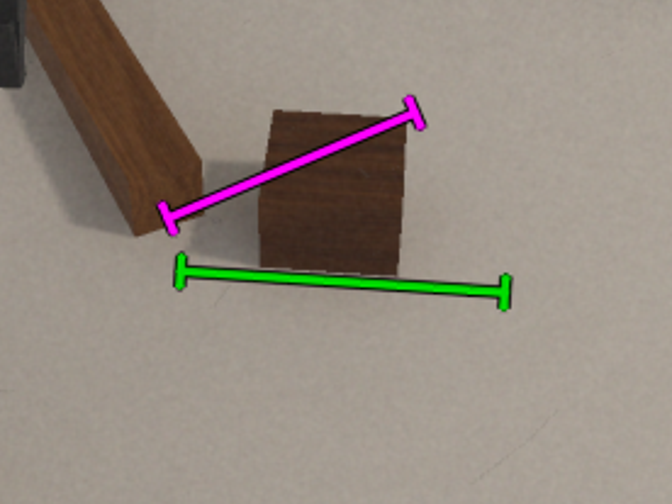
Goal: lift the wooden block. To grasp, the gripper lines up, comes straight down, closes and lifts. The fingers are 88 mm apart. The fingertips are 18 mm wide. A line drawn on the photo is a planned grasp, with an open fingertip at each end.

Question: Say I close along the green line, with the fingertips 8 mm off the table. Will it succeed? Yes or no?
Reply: No
